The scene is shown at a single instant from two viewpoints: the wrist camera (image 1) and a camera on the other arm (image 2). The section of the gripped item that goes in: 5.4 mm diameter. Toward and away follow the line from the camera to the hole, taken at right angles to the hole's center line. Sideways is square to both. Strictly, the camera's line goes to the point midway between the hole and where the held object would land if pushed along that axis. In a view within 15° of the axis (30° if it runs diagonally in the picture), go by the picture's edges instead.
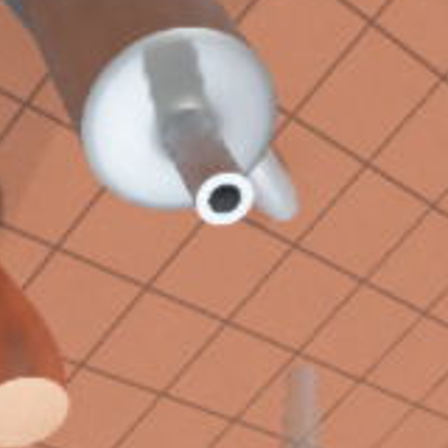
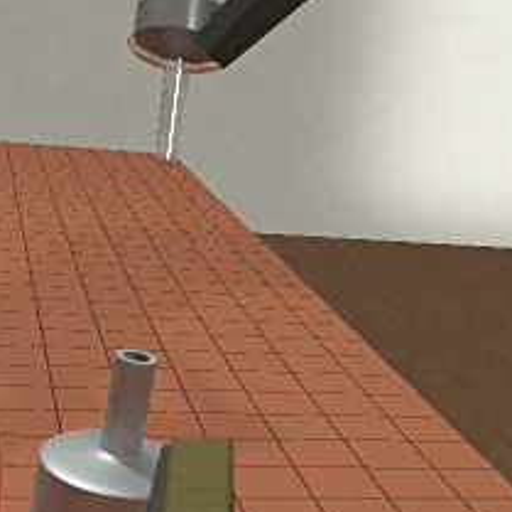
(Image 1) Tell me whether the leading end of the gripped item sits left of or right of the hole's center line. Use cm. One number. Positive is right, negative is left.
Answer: -0.3
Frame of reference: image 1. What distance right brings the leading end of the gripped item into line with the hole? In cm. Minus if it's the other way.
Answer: 0.3
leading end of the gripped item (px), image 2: (165, 163)
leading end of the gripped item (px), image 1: (302, 373)
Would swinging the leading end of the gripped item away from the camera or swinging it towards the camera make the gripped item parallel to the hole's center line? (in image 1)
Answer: away
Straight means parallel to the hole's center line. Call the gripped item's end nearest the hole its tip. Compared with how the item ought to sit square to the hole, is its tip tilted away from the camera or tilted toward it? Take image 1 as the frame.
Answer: Toward it
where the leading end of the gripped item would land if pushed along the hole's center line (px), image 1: (215, 215)
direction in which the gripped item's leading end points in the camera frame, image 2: [-0.11, 0.99, -0.09]
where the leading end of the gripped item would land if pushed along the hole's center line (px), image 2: (132, 351)
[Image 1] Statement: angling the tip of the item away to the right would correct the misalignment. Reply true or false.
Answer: false
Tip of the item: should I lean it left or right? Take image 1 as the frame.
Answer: Left.
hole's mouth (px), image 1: (225, 198)
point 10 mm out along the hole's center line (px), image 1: (244, 233)
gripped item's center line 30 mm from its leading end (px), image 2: (183, 20)
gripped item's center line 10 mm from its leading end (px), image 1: (300, 440)
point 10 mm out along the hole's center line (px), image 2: (144, 311)
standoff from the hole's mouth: 4.0 cm
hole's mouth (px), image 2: (136, 356)
